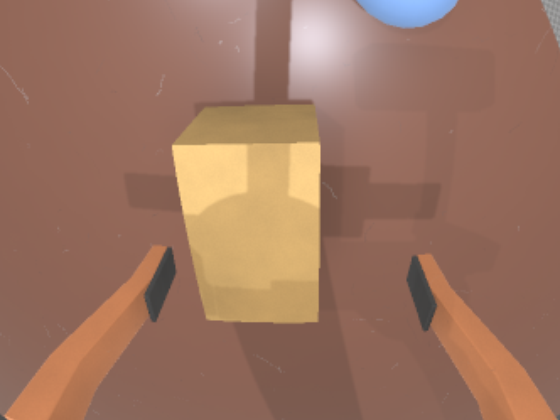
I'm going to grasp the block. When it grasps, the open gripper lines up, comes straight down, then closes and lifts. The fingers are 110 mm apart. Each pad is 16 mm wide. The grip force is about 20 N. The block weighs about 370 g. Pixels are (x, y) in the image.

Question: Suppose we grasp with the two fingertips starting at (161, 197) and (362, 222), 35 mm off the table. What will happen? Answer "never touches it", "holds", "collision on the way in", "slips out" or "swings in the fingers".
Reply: holds
